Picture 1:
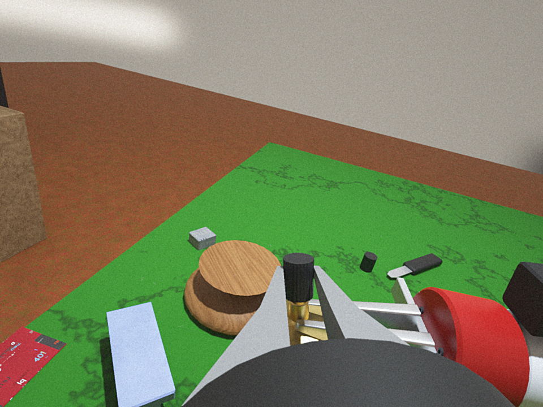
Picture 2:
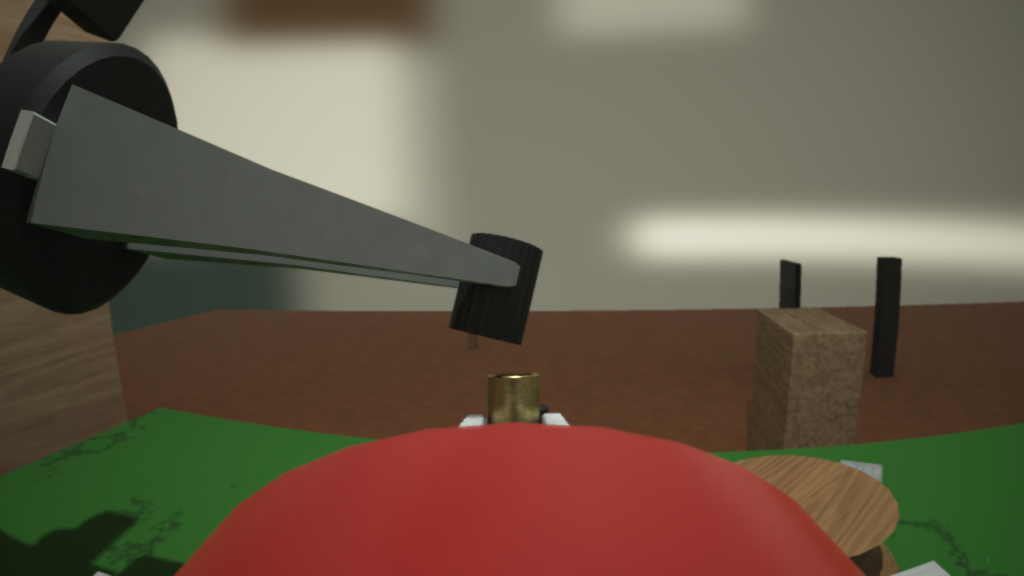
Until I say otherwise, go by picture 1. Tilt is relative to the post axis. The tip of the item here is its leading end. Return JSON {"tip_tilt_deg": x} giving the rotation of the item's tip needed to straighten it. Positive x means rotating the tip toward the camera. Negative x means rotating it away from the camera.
{"tip_tilt_deg": -14}
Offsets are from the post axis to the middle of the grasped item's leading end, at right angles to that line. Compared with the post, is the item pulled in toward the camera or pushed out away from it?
Pulled in
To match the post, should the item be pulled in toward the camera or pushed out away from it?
Pushed out
